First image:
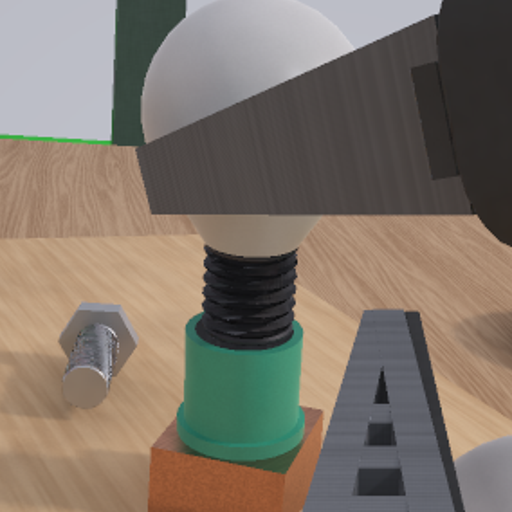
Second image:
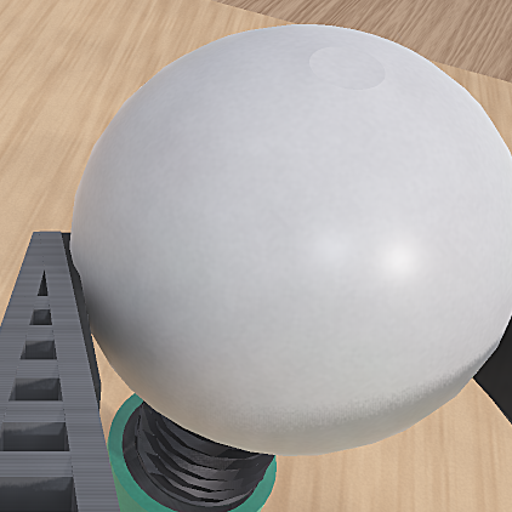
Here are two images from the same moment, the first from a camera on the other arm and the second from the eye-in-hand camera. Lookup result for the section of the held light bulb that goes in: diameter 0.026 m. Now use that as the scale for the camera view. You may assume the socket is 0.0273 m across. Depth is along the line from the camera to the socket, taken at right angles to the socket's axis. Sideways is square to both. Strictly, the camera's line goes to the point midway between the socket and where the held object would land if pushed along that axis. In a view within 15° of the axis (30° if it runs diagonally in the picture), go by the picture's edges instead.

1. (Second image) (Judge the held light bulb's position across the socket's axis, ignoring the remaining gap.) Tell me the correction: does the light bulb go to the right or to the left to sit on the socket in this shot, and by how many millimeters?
To the left, 1.1 millimeters
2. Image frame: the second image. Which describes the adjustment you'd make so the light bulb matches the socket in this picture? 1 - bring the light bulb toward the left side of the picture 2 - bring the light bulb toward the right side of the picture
1
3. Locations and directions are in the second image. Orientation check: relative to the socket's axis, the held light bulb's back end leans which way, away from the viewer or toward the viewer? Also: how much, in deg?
0°
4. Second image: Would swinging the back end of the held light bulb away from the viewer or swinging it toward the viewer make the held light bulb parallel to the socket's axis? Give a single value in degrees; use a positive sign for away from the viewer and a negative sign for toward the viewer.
0
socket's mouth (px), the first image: [244, 329]
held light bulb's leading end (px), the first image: [247, 327]
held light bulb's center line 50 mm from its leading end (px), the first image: [255, 151]
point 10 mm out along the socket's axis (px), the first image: [245, 296]
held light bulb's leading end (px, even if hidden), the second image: [198, 449]
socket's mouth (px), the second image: [191, 449]
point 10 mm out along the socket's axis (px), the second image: [201, 423]
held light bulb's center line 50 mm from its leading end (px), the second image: [261, 287]
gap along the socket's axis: 0.2 mm
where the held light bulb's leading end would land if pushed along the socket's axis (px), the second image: [197, 449]
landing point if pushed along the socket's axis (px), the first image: [247, 328]
